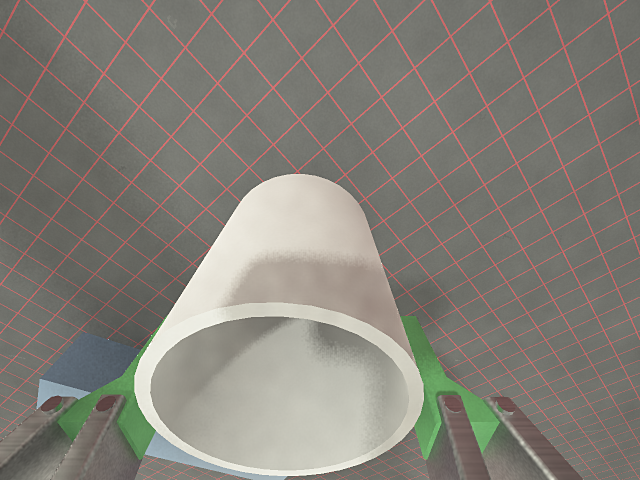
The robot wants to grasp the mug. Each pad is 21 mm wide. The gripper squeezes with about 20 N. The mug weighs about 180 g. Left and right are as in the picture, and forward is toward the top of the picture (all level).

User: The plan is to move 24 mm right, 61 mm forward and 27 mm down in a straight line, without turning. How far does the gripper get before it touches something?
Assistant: About 33 mm
